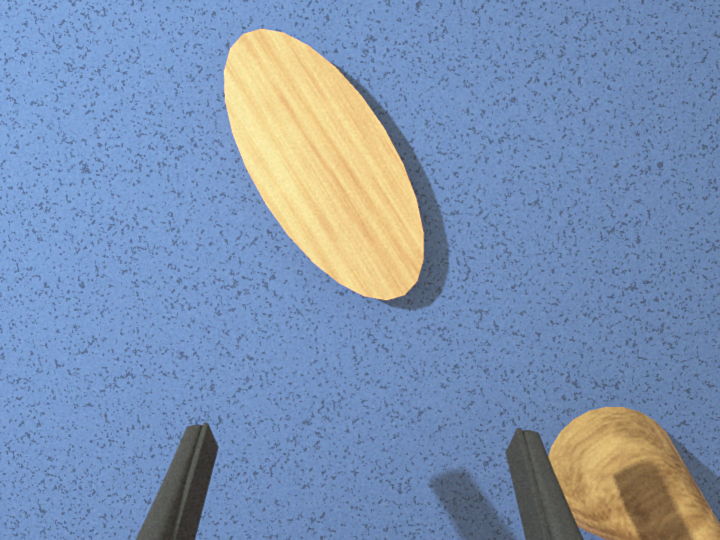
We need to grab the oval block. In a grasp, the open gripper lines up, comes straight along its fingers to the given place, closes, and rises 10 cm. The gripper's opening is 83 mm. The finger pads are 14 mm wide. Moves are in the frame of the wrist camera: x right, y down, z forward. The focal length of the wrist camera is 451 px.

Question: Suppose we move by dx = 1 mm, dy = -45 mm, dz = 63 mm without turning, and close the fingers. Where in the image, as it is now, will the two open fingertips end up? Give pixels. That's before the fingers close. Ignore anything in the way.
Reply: (264, 273) and (462, 276)

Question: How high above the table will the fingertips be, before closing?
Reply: 13 mm

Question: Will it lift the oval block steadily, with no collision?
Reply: No
